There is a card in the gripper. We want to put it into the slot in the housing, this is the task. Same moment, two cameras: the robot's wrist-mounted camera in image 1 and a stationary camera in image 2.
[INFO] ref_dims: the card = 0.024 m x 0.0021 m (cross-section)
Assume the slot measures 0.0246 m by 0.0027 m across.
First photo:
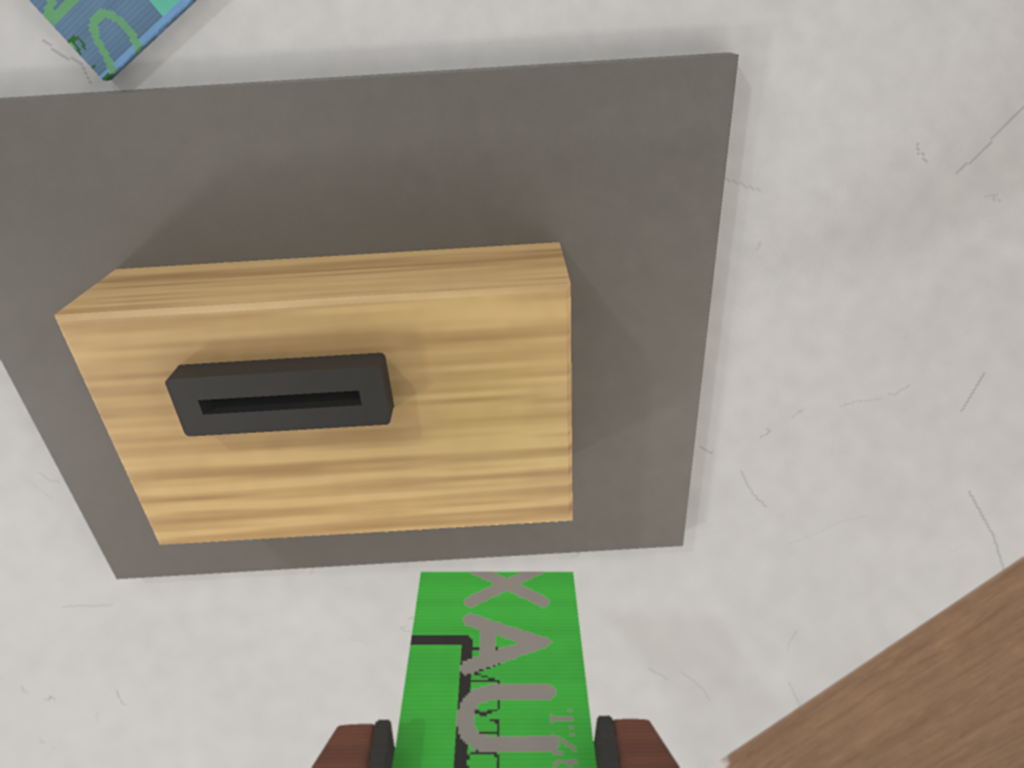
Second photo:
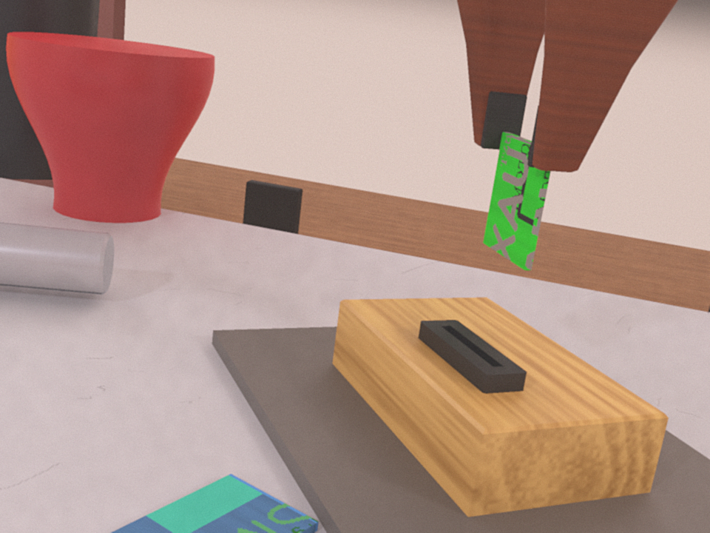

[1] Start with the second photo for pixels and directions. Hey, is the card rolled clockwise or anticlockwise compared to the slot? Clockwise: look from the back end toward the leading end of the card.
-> clockwise

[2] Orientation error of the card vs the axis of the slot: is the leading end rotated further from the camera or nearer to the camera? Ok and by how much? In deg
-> 1° further

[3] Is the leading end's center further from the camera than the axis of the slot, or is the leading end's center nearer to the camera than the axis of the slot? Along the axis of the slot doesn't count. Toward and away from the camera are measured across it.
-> further

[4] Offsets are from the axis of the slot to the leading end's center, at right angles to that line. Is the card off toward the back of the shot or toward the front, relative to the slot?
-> Toward the back

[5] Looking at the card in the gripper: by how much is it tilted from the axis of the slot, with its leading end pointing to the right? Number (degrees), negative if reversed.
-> 0

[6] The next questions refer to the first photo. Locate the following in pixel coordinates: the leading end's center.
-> [497, 575]

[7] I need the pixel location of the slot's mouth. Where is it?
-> [280, 402]

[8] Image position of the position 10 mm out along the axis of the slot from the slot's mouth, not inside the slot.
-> [260, 441]

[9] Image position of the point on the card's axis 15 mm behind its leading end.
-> [496, 658]

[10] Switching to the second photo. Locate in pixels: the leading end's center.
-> [506, 256]

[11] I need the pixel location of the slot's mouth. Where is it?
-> [470, 345]

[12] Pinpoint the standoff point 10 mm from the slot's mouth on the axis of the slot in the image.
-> [477, 304]

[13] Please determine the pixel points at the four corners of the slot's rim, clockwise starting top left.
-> [440, 326], [450, 325], [503, 366], [493, 366]

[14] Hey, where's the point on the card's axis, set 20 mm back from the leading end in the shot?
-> [519, 184]

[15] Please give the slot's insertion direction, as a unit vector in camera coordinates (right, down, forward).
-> [-0.12, 0.95, 0.28]

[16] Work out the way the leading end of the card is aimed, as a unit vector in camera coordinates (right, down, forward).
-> [-0.13, 0.95, 0.30]

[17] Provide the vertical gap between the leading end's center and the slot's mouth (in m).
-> 0.0121

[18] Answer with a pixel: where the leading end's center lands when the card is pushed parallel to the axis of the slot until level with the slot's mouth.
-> [498, 298]

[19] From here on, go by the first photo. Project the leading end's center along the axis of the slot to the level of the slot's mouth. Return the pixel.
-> [496, 521]

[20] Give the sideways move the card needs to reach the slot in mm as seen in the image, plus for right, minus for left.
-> -38.0 mm

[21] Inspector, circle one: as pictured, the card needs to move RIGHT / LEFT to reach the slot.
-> Left

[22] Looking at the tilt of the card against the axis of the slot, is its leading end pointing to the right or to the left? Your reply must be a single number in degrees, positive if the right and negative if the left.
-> 1
